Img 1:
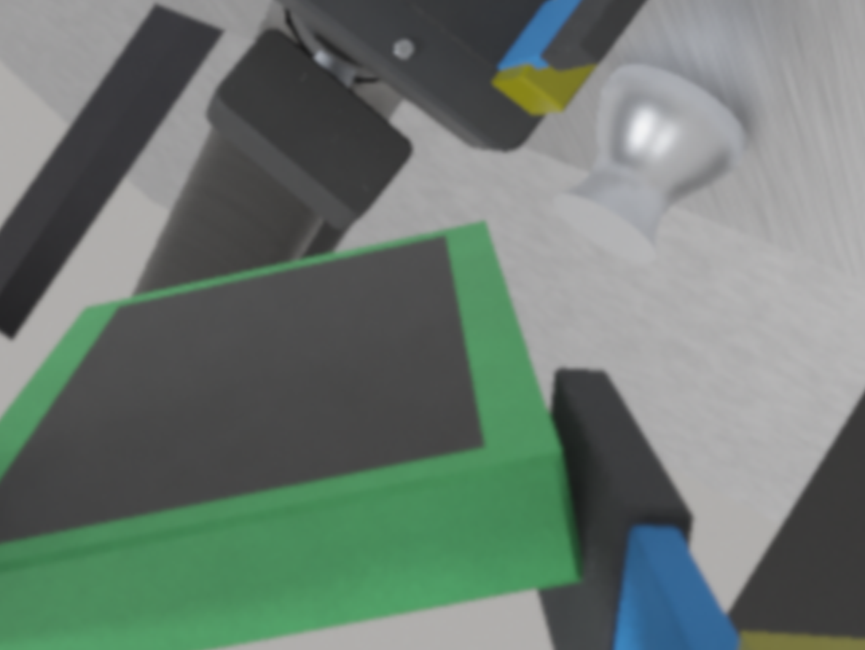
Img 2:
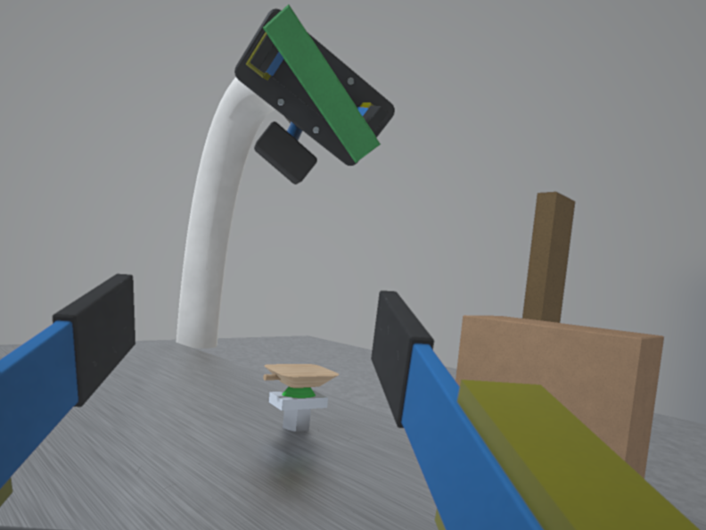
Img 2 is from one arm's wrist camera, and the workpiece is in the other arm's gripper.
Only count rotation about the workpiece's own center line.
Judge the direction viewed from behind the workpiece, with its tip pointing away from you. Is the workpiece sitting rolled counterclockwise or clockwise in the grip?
counterclockwise
